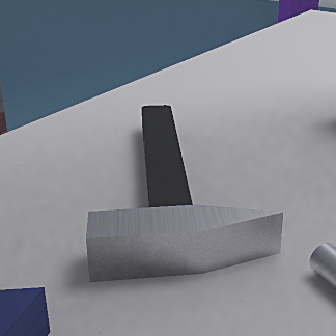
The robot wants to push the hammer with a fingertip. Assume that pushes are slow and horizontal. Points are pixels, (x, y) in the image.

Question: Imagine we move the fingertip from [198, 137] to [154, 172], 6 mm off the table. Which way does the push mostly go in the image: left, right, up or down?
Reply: left

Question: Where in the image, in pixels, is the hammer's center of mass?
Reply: [168, 230]

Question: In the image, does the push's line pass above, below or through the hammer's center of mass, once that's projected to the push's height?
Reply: Above it

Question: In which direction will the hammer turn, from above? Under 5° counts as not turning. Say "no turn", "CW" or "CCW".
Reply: CCW
